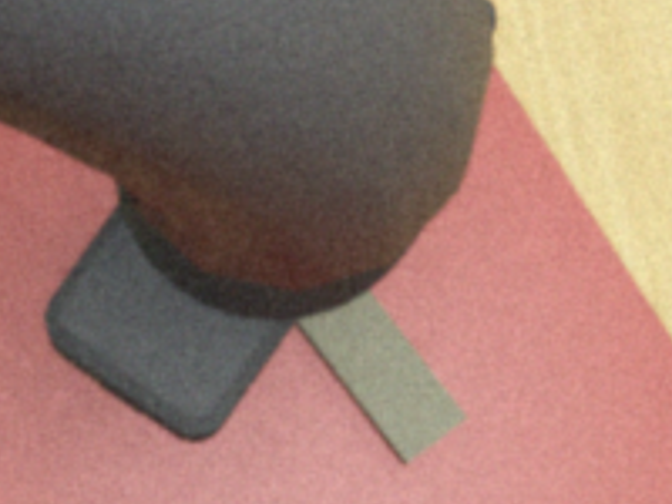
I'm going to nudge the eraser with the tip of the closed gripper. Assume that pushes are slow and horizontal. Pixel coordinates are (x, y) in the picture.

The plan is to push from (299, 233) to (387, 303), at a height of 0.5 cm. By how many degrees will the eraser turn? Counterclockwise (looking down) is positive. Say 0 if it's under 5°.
-16
